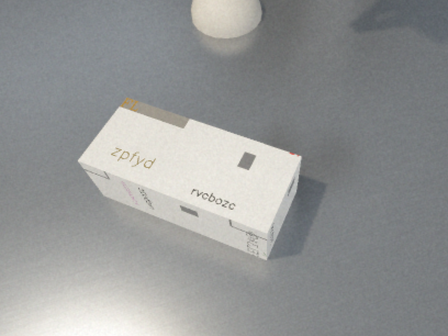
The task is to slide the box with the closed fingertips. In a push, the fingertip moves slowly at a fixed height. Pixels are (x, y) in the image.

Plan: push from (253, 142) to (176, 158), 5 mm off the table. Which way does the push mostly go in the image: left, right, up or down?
left

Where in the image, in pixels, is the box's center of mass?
(195, 177)

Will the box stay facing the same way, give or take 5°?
No
